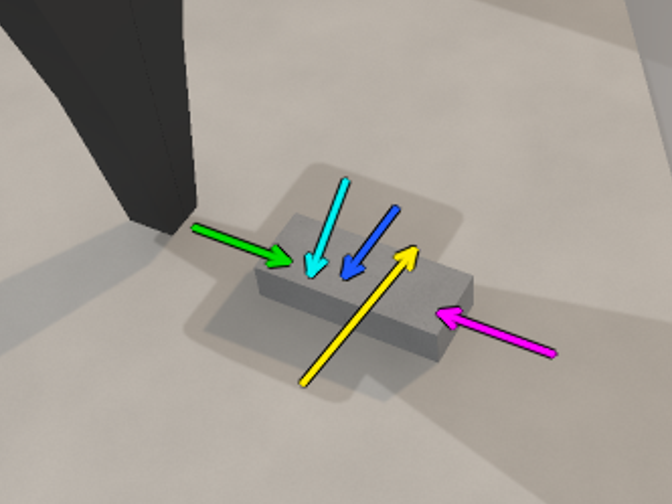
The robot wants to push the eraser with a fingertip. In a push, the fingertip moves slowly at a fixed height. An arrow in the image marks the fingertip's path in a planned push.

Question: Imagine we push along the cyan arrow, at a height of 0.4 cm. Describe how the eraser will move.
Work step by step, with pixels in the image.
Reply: The push goes from (345, 181) to (310, 273).
In the image, it goes mostly down.
The center of mass is at (364, 285). Projected to the push's height, it's at (365, 290).
The push's line passes left of the center of mass.
Pushing down, left of the center of mass, turns it counterclockwise.
Answer: It slides, and turns counterclockwise by about 30° (seen from above).
